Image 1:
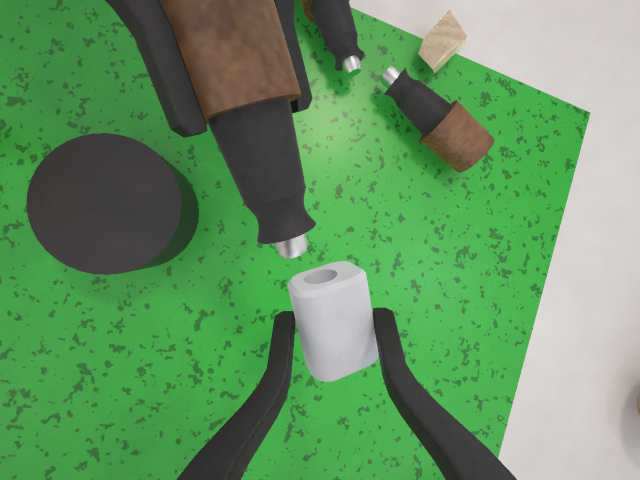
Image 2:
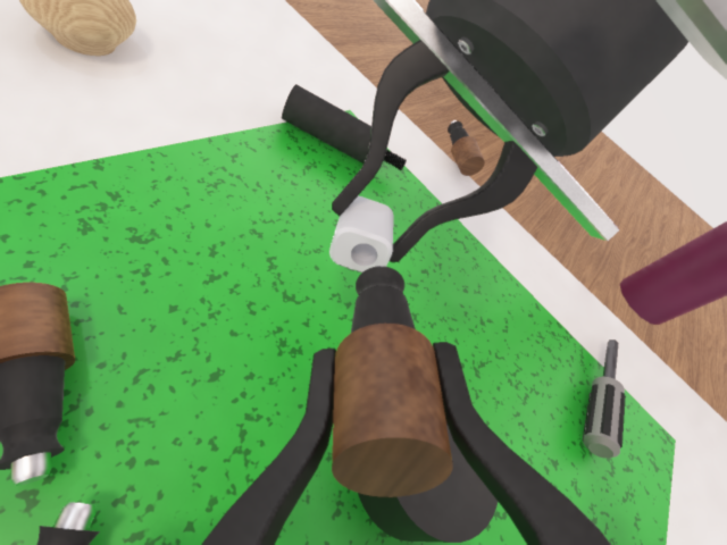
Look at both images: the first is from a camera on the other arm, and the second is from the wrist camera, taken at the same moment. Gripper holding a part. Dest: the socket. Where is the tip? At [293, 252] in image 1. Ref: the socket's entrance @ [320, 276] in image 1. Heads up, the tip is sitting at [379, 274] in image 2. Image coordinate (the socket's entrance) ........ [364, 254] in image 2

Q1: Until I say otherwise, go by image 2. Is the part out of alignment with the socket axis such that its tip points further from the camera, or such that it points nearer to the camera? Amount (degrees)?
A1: 0.0°
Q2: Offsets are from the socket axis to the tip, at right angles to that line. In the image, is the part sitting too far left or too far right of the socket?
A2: Right
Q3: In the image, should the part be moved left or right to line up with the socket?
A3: Left
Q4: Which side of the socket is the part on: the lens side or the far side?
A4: the far side
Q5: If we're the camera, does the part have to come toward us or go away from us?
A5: toward us
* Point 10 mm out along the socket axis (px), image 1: [313, 241]
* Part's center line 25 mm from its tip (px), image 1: [262, 155]
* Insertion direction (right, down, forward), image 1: [0.18, 0.94, 0.28]
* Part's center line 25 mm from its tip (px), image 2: [382, 329]
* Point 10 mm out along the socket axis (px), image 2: [361, 271]
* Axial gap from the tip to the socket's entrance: 8.7 mm
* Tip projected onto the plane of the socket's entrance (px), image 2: [380, 260]
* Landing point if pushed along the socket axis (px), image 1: [300, 283]
